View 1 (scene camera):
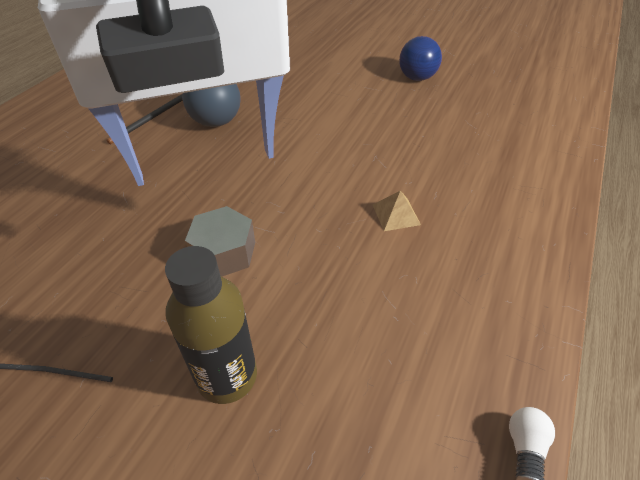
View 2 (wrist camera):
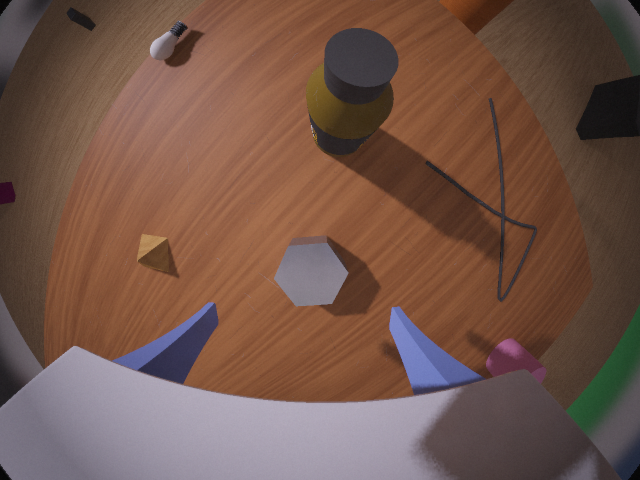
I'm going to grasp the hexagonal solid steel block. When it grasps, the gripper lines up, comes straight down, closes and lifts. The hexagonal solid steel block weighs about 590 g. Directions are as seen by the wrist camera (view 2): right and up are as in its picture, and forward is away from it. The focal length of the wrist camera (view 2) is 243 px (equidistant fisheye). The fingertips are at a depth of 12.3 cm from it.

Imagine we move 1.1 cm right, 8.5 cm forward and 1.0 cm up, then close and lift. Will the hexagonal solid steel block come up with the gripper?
Yes
